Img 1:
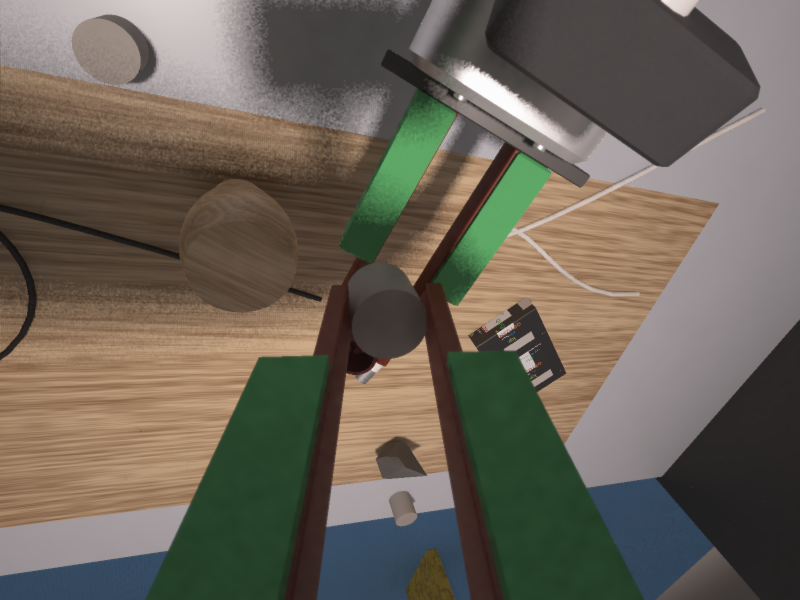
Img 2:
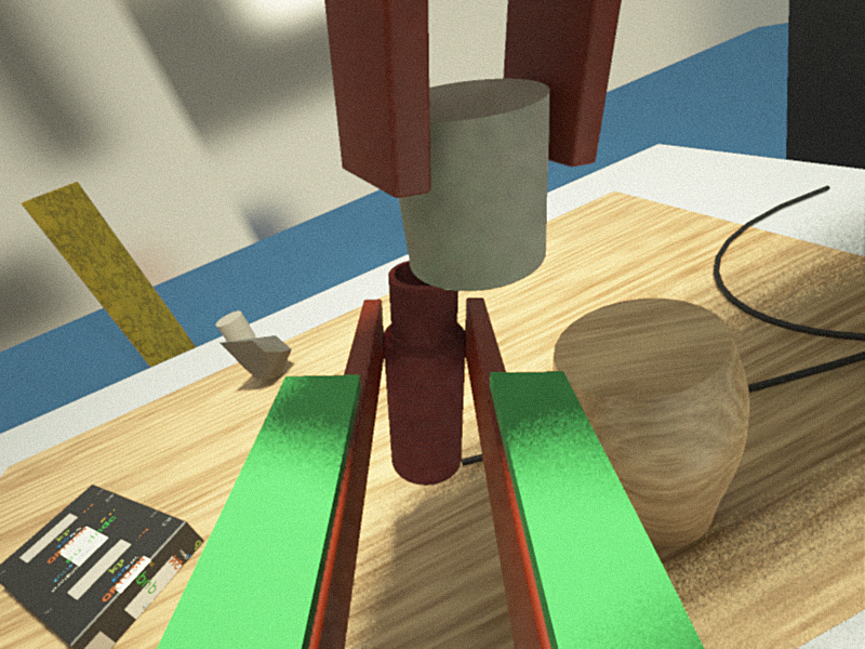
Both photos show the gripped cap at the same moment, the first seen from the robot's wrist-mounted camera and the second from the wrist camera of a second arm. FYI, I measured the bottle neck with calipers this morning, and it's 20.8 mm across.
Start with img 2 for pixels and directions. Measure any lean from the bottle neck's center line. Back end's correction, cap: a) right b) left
a
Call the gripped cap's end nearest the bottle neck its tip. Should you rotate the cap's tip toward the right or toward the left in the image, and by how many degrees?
Toward the left, 7°
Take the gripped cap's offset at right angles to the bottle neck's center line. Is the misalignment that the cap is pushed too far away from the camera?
No
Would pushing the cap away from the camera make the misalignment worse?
No
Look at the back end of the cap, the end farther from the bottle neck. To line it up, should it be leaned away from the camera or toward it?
Away
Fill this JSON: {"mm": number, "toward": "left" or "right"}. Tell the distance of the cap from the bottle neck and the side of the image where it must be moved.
{"mm": 12, "toward": "left"}
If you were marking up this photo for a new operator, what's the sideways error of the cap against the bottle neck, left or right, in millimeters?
Right, 12 mm
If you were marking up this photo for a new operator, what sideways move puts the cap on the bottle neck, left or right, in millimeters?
Left, 12 mm
